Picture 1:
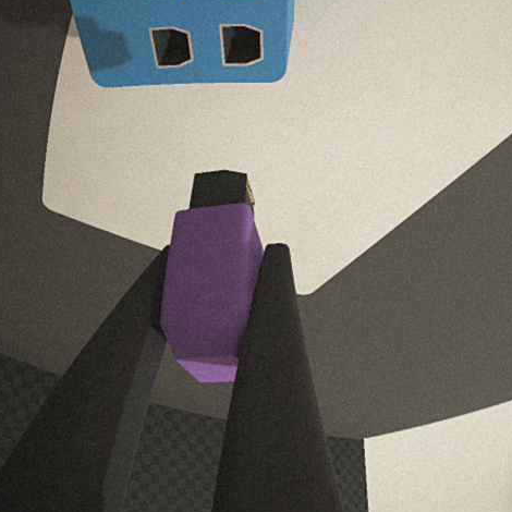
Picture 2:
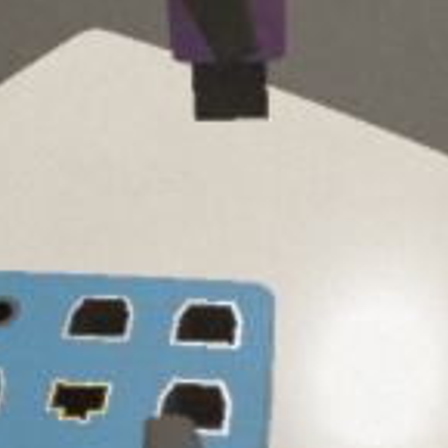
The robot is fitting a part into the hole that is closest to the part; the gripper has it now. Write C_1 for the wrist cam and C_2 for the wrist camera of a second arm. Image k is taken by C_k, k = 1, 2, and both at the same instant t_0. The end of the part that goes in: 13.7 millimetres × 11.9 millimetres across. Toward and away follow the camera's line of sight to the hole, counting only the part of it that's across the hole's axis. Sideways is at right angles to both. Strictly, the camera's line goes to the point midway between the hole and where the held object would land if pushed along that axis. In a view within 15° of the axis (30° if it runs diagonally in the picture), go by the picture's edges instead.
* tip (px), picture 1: [226, 189]
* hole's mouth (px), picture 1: [241, 45]
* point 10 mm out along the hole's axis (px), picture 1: [236, 60]
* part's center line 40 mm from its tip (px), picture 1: [216, 351]
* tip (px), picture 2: [230, 105]
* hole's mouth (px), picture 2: [207, 323]
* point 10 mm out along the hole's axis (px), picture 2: [205, 293]
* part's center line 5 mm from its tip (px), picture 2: [230, 82]
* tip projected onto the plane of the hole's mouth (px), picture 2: [238, 311]
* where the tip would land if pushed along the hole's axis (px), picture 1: [255, 62]
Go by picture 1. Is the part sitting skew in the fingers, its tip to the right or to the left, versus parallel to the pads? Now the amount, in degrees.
left, 6.1°
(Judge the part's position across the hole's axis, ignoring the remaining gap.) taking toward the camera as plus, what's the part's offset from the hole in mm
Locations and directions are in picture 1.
-5.3 mm
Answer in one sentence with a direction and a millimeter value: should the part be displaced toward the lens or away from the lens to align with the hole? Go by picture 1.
It should be displaced 5.3 mm toward the lens.
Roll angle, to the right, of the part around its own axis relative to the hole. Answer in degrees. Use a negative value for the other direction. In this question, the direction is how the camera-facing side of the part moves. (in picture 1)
-6.4
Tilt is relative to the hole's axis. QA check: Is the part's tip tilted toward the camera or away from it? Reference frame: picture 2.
The tip is tilted 4.1° toward the camera.
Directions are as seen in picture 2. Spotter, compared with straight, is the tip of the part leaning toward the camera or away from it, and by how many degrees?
Toward the camera, 4.1°
